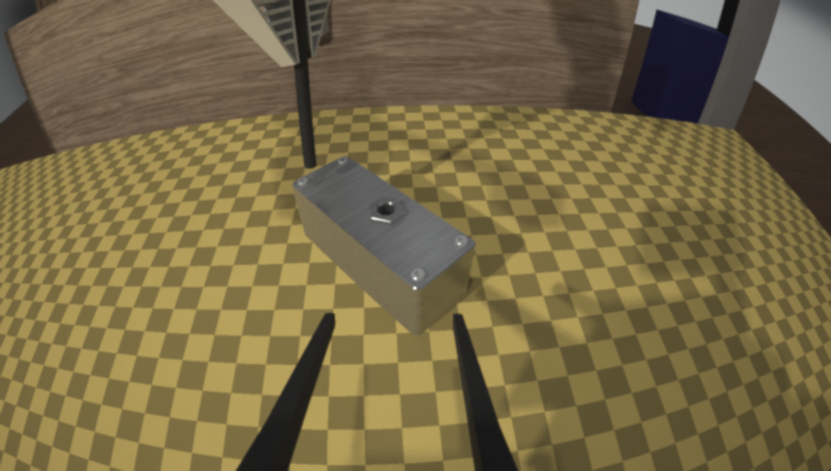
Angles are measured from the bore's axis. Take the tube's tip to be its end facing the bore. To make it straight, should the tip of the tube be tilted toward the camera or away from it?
The tip should be tilted 5° away from the camera.
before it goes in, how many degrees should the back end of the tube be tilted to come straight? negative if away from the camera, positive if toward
+5°
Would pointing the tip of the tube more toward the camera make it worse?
Yes
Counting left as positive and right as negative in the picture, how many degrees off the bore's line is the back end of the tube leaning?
-3°
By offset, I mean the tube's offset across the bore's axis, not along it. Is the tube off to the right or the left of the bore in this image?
The left
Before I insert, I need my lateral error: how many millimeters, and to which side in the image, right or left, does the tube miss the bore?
34.4 mm, left
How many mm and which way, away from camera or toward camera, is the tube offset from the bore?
28.3 mm away from the camera.
